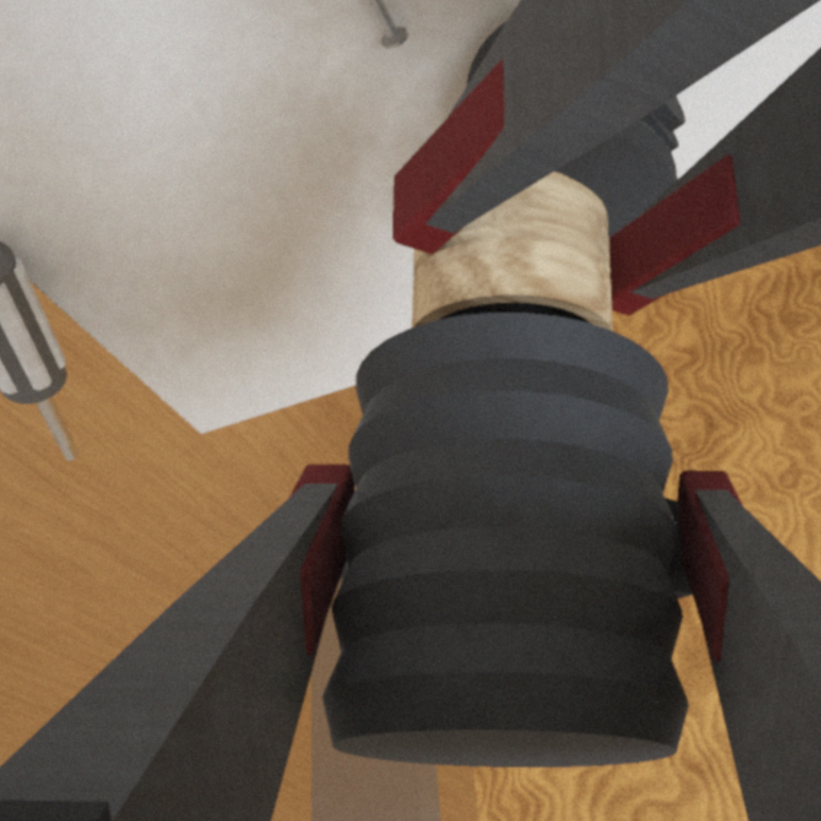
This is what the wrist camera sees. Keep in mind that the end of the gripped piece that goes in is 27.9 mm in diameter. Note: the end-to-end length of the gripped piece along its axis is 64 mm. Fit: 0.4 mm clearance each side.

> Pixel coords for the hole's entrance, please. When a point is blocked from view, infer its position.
(512, 340)
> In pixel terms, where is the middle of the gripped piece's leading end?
(512, 348)
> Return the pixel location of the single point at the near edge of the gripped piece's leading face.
(512, 312)
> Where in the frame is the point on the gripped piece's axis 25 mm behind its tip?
(509, 488)
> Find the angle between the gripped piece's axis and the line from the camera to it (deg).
59.9
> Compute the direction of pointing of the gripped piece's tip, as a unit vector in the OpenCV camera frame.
[0.01, -0.90, 0.44]
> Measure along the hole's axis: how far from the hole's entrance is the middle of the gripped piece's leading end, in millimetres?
1 mm
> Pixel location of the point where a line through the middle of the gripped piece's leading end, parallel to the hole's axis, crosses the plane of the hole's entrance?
(512, 340)
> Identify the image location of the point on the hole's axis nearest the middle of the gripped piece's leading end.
(512, 348)
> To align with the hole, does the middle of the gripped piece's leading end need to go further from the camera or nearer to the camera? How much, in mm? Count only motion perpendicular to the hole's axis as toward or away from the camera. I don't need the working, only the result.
0 mm
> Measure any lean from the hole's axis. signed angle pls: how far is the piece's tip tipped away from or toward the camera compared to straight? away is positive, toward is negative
+6.7°
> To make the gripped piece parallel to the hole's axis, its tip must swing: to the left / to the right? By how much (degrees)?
1.3 degrees left
